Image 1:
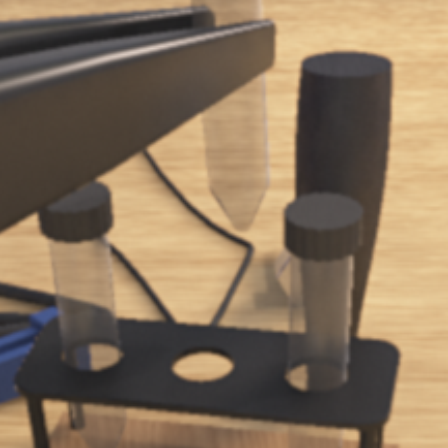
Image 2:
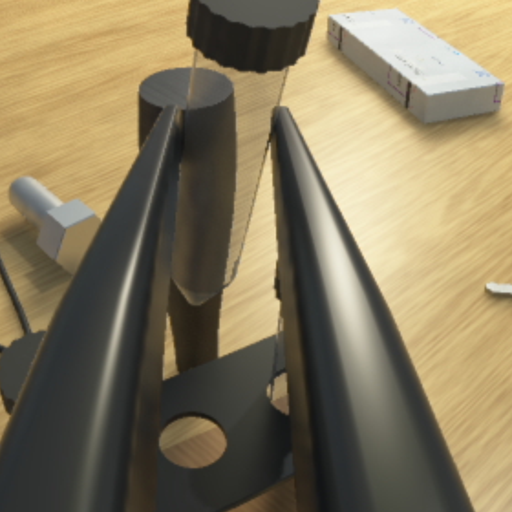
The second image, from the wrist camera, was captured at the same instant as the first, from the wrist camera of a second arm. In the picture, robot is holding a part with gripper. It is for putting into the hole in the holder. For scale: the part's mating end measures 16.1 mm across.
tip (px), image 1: [242, 227]
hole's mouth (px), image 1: [202, 363]
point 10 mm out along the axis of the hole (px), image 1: [201, 332]
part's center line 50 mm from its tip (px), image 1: [230, 56]
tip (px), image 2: [195, 298]
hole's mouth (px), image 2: [192, 439]
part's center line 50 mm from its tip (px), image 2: [222, 154]
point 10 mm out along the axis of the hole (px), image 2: [192, 417]
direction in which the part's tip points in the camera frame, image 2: [-0.20, 0.69, 0.70]
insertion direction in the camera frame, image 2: [-0.10, 0.81, 0.58]
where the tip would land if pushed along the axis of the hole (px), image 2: [195, 384]
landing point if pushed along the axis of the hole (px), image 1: [243, 337]

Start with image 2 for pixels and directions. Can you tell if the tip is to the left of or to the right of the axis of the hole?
right

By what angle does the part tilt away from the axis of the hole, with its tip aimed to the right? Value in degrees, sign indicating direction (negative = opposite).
-5

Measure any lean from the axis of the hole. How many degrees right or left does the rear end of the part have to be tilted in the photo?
5° left.

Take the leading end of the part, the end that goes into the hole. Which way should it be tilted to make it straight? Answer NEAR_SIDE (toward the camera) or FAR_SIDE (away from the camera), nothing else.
NEAR_SIDE

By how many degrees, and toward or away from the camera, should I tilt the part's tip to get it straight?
11 degrees, toward the camera.

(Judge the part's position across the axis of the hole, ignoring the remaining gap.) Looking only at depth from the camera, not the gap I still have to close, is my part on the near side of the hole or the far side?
It's on the far side.

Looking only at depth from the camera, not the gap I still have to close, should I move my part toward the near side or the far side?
Toward the near side.

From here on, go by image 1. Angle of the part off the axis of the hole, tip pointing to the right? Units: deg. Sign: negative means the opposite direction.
3

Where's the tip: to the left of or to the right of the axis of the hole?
right
